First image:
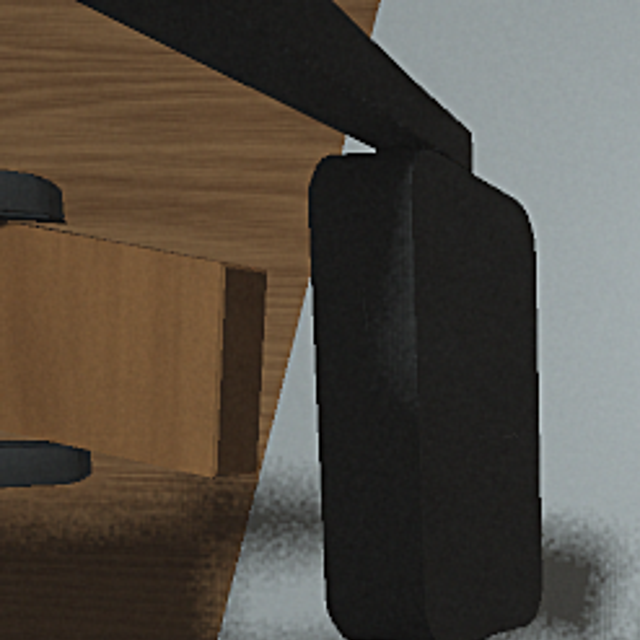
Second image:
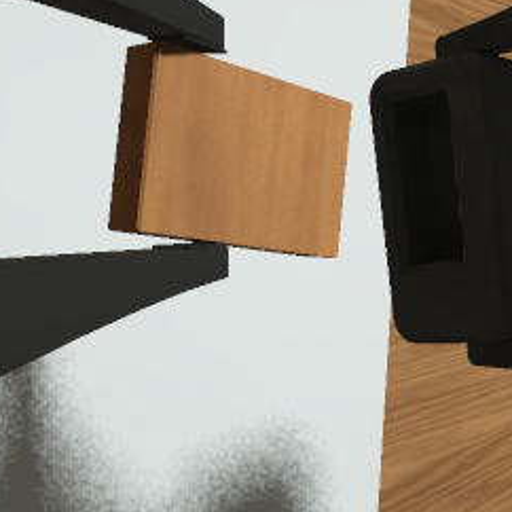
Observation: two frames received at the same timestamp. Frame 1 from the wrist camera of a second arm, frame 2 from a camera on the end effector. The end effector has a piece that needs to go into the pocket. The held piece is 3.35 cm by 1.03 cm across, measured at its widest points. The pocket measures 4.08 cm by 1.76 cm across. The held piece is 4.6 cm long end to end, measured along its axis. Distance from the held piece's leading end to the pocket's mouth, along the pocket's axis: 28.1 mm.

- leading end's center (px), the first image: [242, 373]
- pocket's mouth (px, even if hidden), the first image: [395, 374]
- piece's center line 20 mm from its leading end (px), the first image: [134, 351]
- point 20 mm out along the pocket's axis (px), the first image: [279, 375]
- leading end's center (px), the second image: [330, 181]
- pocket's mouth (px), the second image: [422, 180]
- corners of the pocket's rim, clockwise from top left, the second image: [386, 102], [441, 89], [459, 262], [404, 266]
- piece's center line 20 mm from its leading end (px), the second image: [254, 164]
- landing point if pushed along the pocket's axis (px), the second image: [416, 179]
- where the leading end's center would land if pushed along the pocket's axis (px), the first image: [402, 372]
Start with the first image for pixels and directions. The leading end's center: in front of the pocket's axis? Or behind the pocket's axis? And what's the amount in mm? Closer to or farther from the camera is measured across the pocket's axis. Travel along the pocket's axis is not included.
2 mm behind
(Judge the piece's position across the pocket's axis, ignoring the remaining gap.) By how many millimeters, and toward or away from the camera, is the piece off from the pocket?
2 mm away from the camera.
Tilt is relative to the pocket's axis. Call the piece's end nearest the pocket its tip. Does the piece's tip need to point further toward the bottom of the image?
No
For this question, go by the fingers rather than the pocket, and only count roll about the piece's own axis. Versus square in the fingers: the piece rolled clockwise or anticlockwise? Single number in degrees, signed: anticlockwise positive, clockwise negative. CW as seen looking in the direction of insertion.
0
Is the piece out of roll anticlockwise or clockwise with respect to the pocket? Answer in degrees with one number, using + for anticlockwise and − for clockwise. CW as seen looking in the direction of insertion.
-6
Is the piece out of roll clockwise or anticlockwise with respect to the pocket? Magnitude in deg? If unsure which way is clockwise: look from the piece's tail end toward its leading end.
6° clockwise
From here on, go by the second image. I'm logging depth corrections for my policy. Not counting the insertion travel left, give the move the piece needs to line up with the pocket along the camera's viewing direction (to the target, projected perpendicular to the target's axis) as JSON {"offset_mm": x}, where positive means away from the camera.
{"offset_mm": -2}
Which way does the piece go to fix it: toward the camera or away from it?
Toward the camera, 2 mm.
